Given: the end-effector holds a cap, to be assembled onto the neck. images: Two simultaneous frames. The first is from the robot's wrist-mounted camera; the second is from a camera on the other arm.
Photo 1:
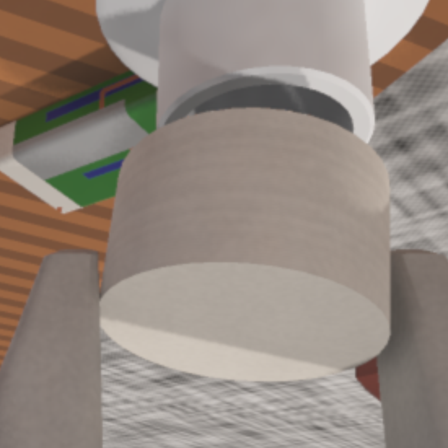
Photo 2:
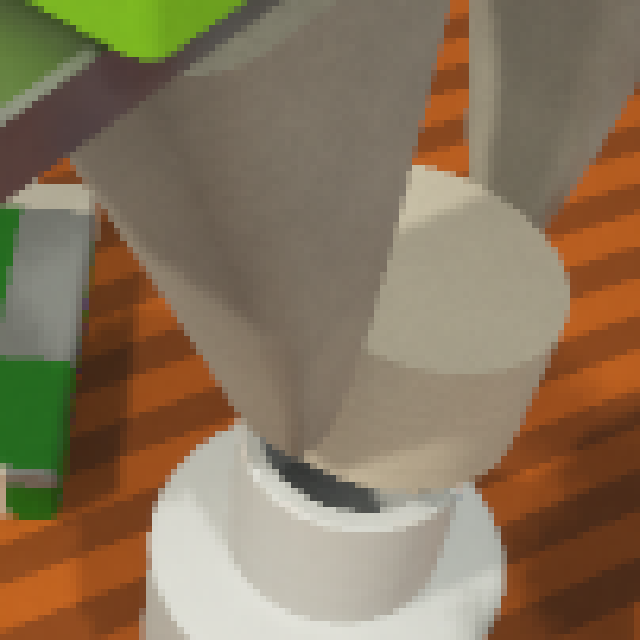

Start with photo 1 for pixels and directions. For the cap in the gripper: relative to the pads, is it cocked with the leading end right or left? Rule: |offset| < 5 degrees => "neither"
Right

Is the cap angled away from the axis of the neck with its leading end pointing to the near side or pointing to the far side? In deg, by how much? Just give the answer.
3 degrees to the far side

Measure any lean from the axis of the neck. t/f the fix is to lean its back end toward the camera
false

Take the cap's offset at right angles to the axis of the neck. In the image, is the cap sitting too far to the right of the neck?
No

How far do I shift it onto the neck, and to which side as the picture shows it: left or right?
2 mm to the right

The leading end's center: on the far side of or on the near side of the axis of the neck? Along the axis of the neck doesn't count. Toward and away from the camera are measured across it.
Near side

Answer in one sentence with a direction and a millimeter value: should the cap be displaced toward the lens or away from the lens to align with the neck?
It should be displaced 1 mm away from the lens.

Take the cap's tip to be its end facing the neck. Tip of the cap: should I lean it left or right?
Left.

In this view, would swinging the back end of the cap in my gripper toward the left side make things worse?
Yes
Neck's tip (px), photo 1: [261, 140]
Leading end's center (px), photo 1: [248, 192]
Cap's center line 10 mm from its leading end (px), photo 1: [242, 267]
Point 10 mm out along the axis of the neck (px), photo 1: [263, 212]
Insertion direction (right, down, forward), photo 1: [0.07, -0.93, 0.36]
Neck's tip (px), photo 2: [355, 434]
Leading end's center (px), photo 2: [381, 382]
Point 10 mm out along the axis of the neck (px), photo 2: [368, 374]
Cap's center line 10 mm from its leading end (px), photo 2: [404, 316]
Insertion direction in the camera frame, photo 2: [-0.03, 0.53, 0.85]
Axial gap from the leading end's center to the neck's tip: 0.8 cm
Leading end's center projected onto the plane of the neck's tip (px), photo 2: [370, 428]
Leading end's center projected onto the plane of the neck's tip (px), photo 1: [247, 136]

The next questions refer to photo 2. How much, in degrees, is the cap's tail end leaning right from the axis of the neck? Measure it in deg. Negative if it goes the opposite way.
4

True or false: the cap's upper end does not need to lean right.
true

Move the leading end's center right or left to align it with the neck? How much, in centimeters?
0.1 cm left

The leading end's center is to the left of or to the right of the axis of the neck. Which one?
Right
